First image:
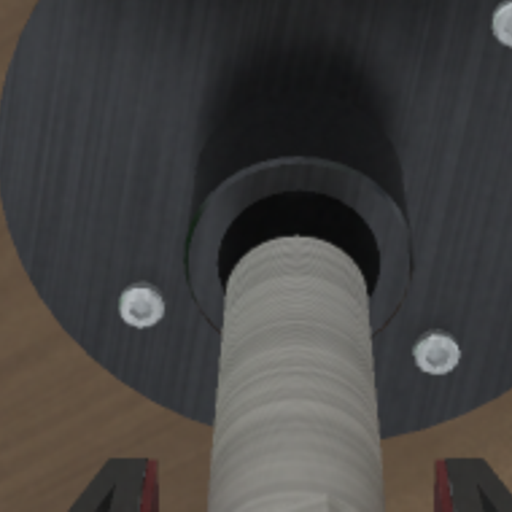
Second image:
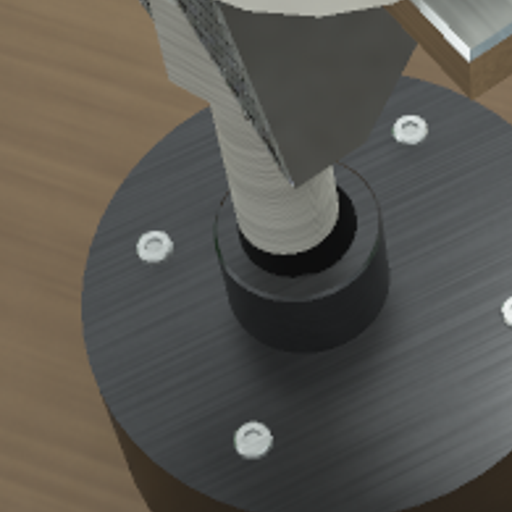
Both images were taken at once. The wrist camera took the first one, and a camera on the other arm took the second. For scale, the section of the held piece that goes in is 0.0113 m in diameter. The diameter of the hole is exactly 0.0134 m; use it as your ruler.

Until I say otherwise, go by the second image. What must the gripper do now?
Shift the held piece 0.8 mm right. Then push it straight in.
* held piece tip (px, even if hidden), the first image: (296, 290)
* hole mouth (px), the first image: (298, 264)
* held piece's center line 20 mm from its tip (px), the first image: (296, 460)
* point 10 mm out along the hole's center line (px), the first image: (299, 336)
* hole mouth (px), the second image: (297, 225)
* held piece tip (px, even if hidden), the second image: (288, 215)
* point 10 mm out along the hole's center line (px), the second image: (288, 179)
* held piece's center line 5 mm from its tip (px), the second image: (284, 192)
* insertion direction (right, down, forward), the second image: [0.05, 0.55, 0.83]
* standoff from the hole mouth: 2.7 mm
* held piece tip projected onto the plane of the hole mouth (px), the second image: (291, 227)
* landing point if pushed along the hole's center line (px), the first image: (296, 272)
